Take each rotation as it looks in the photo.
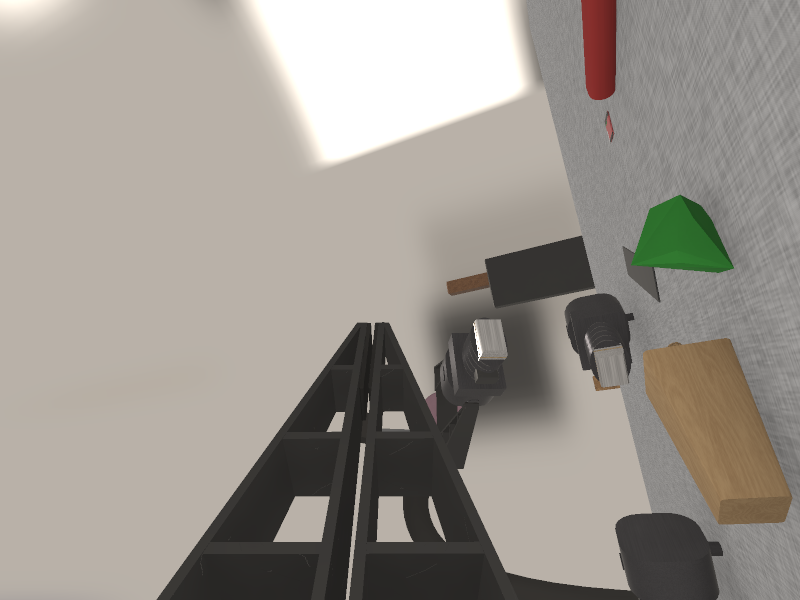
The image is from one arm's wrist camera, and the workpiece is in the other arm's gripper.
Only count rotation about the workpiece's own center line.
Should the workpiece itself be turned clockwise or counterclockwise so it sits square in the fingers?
clockwise
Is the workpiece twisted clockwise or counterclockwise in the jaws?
counterclockwise
